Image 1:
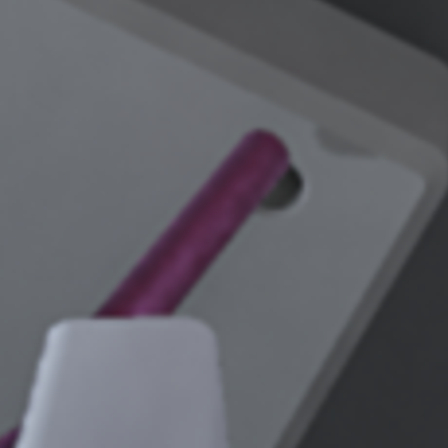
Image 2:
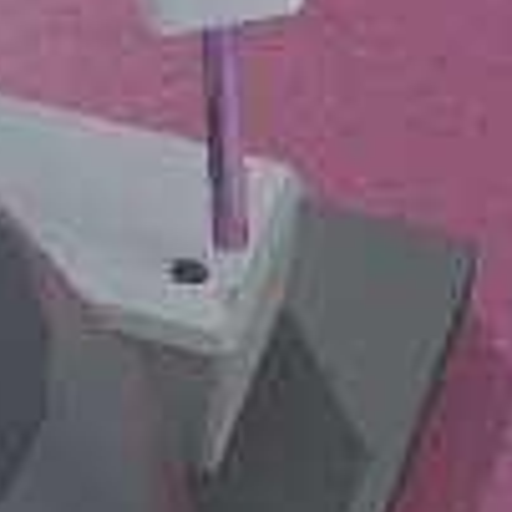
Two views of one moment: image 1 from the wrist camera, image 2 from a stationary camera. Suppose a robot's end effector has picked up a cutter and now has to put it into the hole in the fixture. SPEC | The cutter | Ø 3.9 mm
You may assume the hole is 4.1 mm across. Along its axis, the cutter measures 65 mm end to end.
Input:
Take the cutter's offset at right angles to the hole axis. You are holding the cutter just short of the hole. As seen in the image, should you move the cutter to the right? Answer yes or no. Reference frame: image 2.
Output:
No
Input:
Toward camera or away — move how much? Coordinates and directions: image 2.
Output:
1.6 mm toward the camera.
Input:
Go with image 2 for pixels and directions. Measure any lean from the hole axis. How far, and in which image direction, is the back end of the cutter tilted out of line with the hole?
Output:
11° to the left
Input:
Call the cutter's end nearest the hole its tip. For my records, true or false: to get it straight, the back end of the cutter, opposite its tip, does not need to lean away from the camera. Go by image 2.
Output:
True
